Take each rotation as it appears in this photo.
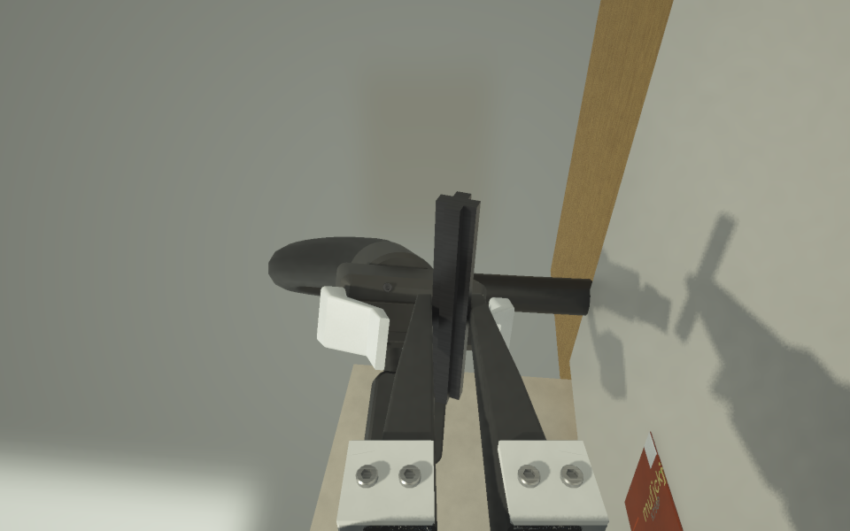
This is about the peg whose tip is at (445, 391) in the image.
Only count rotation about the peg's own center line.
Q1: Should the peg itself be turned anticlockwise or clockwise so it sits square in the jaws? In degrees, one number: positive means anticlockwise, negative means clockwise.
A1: +20.1

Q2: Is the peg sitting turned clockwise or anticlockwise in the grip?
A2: clockwise
